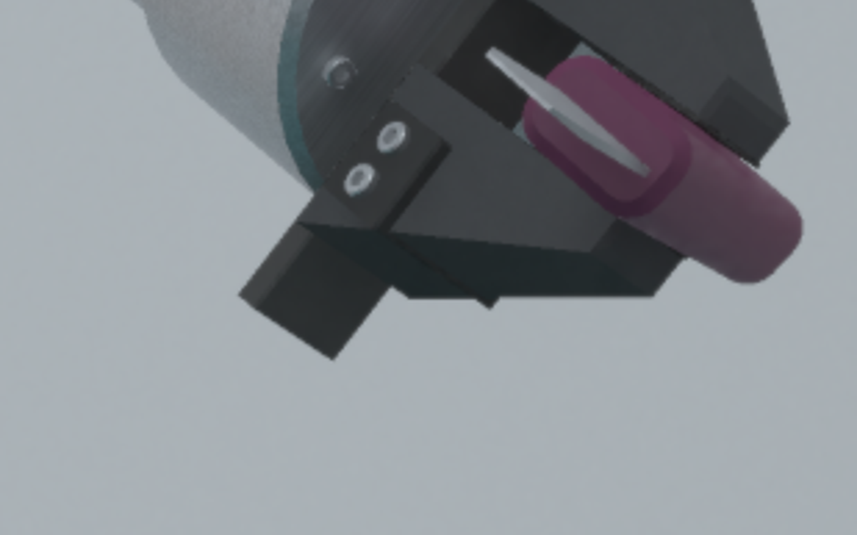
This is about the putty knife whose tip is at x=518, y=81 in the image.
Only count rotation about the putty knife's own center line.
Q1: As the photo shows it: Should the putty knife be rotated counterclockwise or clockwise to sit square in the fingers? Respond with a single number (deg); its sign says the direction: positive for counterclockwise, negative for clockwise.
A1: 5
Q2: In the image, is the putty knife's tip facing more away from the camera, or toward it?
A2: Toward
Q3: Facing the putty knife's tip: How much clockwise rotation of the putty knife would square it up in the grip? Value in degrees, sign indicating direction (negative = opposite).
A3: -5
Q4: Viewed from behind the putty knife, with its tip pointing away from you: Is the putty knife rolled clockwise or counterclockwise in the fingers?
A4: Counterclockwise
